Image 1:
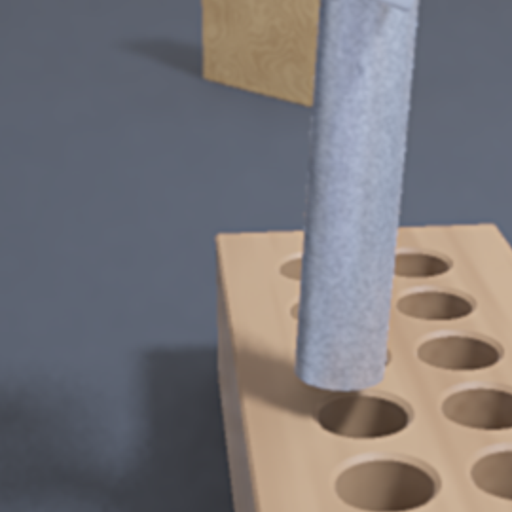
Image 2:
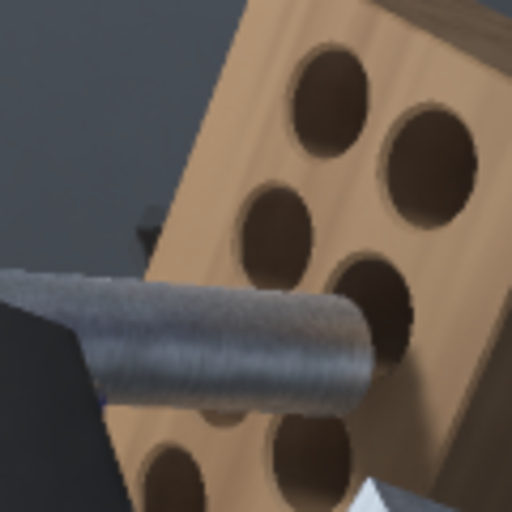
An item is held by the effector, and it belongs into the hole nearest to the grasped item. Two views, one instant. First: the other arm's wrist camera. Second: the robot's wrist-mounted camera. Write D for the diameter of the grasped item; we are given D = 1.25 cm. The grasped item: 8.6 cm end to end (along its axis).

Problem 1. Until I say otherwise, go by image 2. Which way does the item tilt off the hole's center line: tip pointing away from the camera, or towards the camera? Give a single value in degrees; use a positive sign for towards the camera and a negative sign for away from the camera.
5.8
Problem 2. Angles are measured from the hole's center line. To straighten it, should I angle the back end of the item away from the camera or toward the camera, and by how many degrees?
Toward the camera, 5.8 degrees
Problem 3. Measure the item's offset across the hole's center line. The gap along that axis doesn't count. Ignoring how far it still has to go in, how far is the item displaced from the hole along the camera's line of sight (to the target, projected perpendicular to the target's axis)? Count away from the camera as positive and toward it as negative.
-1 mm
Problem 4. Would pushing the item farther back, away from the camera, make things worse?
No
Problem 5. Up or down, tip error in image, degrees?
Up 2.6°
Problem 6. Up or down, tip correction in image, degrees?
Down 2.6°
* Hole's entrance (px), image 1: x=363, y=412
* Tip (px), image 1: x=339, y=372
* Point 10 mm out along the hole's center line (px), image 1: x=364, y=347
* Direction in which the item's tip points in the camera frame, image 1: [-0.09, 0.96, 0.28]
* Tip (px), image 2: x=335, y=355
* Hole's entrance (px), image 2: x=364, y=316
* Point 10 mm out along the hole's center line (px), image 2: x=290, y=306
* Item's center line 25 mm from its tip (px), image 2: x=124, y=342
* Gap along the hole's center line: 5 mm
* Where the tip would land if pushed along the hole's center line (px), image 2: x=369, y=359
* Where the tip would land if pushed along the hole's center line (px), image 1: x=338, y=401
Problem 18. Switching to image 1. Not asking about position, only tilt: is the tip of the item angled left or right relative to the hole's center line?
Left
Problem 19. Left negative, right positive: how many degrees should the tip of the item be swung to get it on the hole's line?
3.3°
